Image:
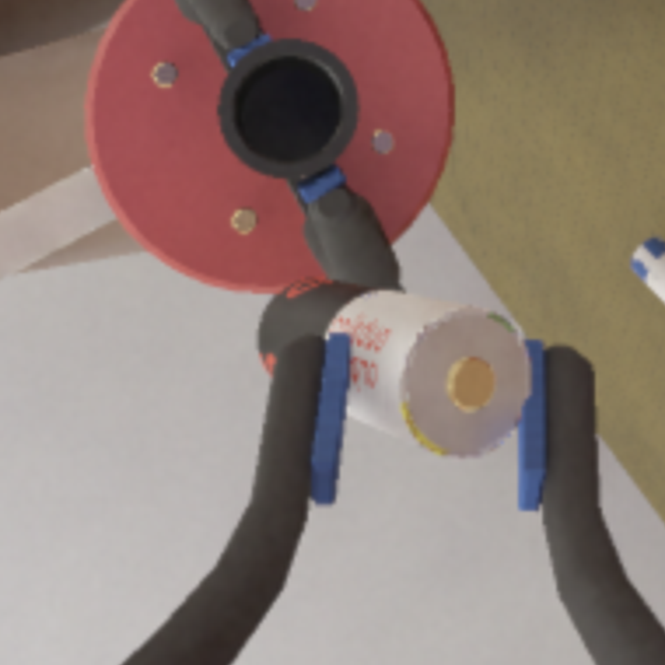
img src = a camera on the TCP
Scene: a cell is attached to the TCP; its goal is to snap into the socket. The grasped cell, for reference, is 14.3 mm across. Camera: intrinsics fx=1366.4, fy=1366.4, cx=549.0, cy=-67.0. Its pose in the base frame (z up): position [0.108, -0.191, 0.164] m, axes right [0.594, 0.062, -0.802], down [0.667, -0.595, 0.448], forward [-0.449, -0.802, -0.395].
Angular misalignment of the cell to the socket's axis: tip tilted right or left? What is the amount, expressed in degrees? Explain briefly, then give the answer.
Tip at (310, 333)
50 mm back along its center line: (468, 382)
If it were straight, that would be at (314, 391)
The difference has a component of 155.1 px right
At about 10.49 px/mm, that's 155.1 / 10.49 = 14.8 mm
Its rear end leans asin(14.8 / 50) = 17° that way, so its tip points left
Answer: 17° left

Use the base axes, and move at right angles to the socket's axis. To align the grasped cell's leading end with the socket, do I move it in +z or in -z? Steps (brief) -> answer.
Move right ≈ -3.8 mm, along [0.53, -0.10, -0.84]
Move down in the image ≈ -29.6 mm, along [0.74, -0.44, 0.51]
z: -3.8 × -0.84 + -29.6 × 0.51 = -11.9 mm
Answer: -z

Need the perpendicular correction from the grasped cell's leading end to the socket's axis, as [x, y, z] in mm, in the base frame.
[-23.8, 13.5, -11.9]

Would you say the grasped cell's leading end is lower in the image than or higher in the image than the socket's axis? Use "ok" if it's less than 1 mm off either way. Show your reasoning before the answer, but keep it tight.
Tip at (310, 333), socket at (289, 108)
Gap along the axis ≈ 12.1 mm
Pushed straight in, it lands at (309, 324)
Its miss has a component of 216.4 px down in the image
Scale that way ≈ 7.31 px/mm
Offset = 216.4 / 7.31 = 29.6 mm
Answer: lower

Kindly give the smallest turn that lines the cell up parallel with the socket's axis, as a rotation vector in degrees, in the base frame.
[13, -8, 9]

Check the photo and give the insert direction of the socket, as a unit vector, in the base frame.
[-0.42, -0.89, -0.16]

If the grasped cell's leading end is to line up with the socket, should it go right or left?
left

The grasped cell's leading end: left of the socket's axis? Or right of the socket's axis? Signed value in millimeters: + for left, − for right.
-3.8
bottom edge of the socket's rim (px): (287, 161)
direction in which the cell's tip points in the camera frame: [-0.46, 0.16, 0.87]
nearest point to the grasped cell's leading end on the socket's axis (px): (288, 103)
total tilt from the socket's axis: 17°
